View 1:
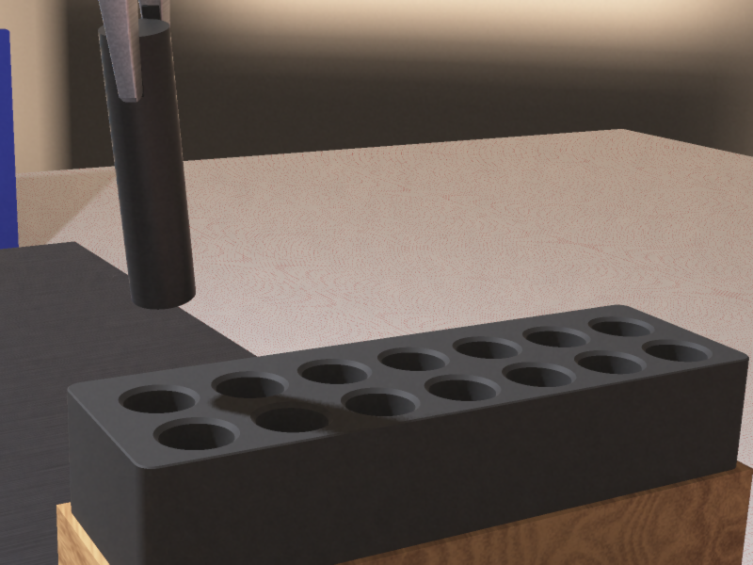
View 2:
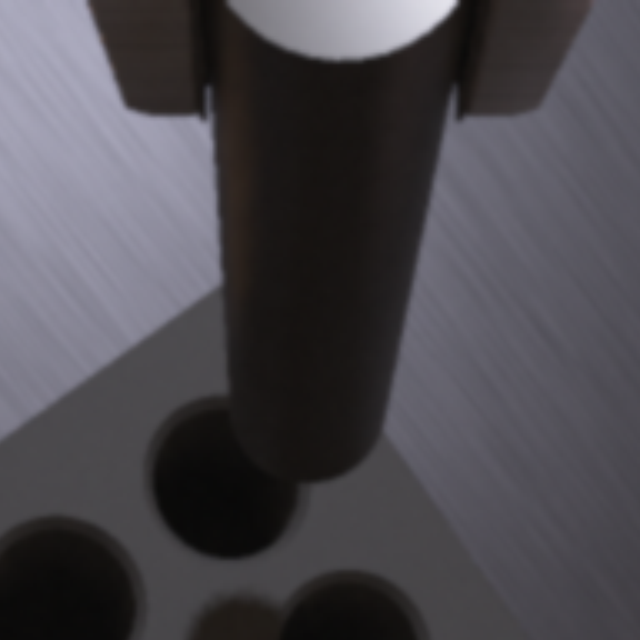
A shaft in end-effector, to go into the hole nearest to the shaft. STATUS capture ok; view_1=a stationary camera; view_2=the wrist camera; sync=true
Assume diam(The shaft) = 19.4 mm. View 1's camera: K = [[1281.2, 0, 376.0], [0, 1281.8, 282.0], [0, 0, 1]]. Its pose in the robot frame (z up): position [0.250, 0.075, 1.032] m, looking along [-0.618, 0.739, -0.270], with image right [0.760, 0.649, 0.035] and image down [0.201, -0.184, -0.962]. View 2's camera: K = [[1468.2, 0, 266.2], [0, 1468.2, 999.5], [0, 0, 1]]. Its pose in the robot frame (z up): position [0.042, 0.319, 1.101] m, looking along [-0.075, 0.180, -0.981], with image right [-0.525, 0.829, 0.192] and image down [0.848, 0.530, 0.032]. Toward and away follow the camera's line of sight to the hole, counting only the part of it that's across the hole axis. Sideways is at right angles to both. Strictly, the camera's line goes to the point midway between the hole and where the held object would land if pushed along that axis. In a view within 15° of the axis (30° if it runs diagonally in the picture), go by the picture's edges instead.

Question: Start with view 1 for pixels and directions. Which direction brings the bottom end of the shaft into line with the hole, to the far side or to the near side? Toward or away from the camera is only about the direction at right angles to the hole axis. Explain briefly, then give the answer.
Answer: View 1: lower end at [163, 294], hole at [159, 398]
View 2: lower end at [308, 405], hole at [227, 481]
Let g be the gap along the axis, d the offset away from view 1's camera, and s the offset to the right in view 1
s ≈ 1.6 mm
In view 1 it looks 31.1 mm out along the axis: 0.93 g + 0.36 d = 31.1
In view 2 it looks 4.2 mm across the axis (right is positive): 0.7 d + 0.71 s = 4.2
Solving: g = 31.7 mm, d = 4.4 mm
Final answer: Near side

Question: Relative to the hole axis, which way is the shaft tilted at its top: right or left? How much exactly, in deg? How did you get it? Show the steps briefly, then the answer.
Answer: Lower end at [163, 294]
50 mm back along its center line: [146, 137]
If it were straight, that would be at [161, 129]
The difference has a component of 15.7 px left
At about 3.54 px/mm, that's 15.7 / 3.54 = 4.4 mm
Its top leans asin(4.4 / 50) = 5° that way, so its lower end points right
Final answer: 5° left

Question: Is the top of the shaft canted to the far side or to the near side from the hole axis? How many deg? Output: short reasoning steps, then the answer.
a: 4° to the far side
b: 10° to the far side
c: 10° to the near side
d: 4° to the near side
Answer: If it were straight, the shaft would be seen about 74° from end-on
It's seen about 64° from end-on
Its top leans 74 - 64 = 10° to the near side, so its lower end points to the far side
Final answer: c
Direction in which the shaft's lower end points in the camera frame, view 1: [0.03, 0.90, 0.44]
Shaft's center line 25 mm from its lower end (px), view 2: [314, 309]
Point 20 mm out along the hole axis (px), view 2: [253, 433]
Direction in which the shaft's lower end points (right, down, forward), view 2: [0.00, 0.00, 1.00]
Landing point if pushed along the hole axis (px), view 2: [259, 485]
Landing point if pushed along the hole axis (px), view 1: [164, 393]

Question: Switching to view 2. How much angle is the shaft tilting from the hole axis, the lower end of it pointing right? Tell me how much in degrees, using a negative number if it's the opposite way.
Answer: 11

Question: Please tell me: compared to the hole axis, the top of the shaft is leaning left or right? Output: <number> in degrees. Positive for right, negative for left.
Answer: -11
